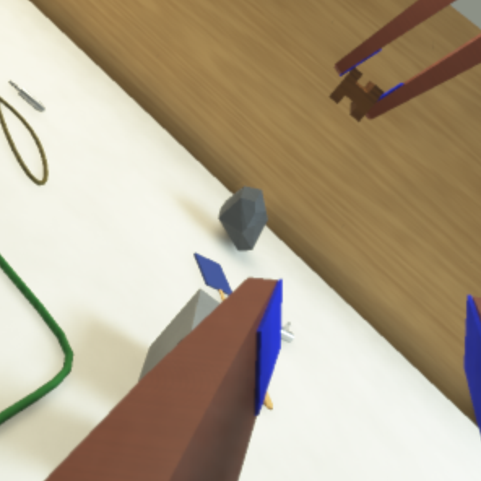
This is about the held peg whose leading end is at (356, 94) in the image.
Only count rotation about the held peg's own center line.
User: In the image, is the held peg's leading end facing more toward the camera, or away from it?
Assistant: toward
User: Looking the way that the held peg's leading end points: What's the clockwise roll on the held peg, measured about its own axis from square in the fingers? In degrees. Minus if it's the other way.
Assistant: 17
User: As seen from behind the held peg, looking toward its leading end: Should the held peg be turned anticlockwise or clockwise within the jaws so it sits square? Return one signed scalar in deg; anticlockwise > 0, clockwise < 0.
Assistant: 17
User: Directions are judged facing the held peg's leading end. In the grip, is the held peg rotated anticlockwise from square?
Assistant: yes
